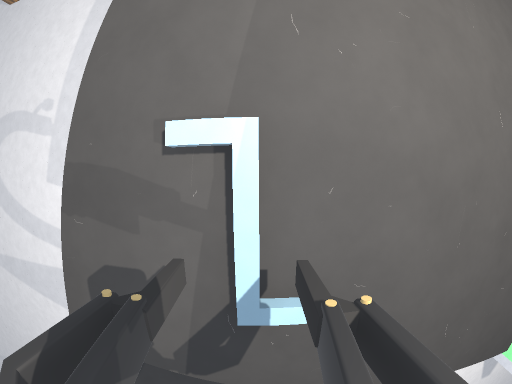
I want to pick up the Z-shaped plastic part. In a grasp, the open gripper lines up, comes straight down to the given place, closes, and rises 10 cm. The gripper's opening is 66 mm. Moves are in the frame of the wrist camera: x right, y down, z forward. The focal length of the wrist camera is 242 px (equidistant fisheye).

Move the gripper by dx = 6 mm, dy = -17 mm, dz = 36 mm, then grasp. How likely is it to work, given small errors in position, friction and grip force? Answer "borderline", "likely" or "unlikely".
borderline

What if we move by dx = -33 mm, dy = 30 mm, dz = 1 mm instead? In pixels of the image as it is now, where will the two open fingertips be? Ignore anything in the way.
(143, 309) and (240, 318)

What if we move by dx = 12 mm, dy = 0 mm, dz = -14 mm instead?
(200, 281) and (322, 280)

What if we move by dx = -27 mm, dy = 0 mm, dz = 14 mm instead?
(154, 262) and (250, 266)

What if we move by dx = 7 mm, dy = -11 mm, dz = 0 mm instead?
(195, 255) and (308, 255)

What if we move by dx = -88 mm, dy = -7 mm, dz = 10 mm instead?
(82, 246) and (157, 254)
